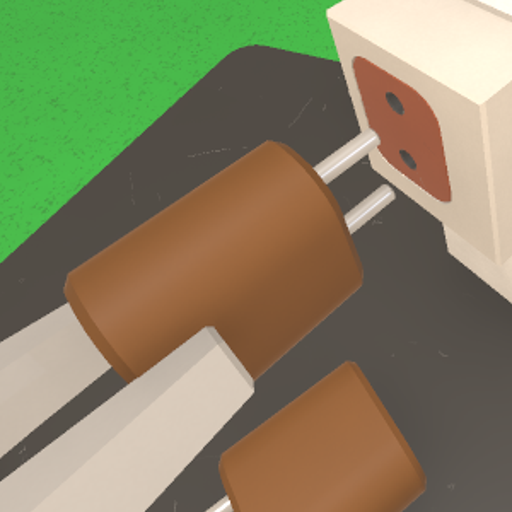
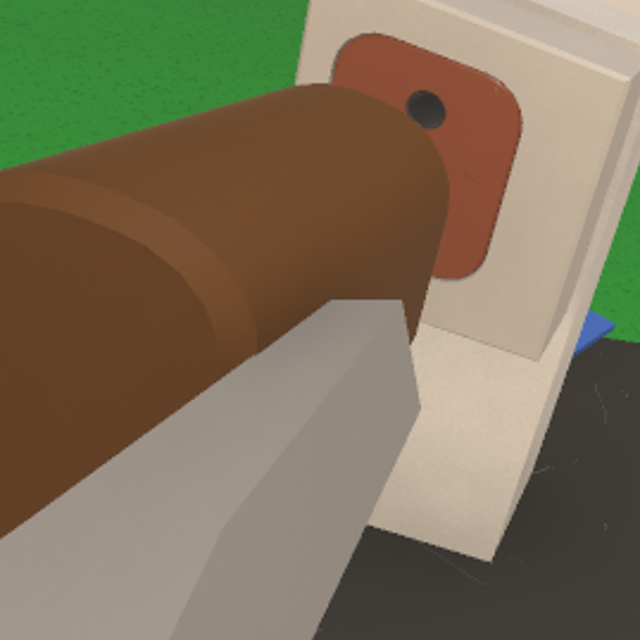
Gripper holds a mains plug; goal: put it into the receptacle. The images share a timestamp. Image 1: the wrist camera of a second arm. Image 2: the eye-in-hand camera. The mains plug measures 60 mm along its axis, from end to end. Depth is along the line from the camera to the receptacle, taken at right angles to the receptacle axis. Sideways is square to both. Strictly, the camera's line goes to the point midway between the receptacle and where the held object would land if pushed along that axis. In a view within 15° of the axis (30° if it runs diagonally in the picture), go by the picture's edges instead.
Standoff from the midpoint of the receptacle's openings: 8.1 mm
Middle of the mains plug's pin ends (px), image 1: (383, 164)
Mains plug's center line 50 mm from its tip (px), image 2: (160, 359)
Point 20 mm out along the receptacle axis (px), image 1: (333, 184)
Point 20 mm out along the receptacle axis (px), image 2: (349, 203)
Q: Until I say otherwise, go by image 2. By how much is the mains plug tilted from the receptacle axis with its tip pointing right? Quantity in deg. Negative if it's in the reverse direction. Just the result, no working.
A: 0
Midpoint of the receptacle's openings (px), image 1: (401, 132)
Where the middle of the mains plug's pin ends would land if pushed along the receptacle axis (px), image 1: (409, 143)
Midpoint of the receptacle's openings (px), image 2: (412, 165)
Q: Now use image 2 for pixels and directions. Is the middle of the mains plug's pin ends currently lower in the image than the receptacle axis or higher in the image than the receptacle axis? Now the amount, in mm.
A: Lower, 2.9 mm
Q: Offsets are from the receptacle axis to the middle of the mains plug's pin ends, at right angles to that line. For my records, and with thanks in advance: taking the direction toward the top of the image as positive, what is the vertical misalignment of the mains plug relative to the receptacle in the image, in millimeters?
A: -2.9 mm
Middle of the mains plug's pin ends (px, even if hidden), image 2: (400, 197)
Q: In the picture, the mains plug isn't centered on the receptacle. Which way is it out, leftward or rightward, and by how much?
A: Rightward, 1.2 mm
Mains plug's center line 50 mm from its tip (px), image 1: (180, 321)
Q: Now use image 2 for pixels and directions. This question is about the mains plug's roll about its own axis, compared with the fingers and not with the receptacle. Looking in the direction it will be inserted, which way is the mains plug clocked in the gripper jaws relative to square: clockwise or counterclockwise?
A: Clockwise
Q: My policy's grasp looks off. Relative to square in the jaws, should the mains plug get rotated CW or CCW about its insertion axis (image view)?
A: CCW
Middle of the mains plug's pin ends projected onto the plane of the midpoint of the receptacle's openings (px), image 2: (423, 182)
